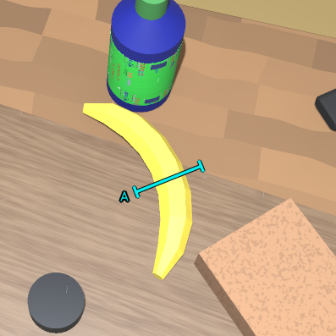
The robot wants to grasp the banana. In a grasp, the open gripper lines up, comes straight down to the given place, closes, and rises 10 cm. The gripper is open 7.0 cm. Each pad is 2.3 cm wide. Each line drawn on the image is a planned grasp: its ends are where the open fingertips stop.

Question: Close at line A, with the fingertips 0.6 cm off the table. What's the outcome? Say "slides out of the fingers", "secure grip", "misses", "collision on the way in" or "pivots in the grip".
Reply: secure grip
